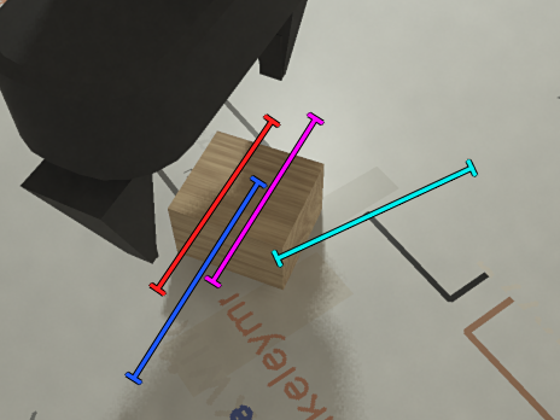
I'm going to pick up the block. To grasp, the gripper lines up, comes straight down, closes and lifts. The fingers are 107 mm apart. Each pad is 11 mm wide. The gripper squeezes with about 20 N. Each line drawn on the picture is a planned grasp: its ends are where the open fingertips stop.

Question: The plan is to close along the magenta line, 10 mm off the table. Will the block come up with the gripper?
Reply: Yes.
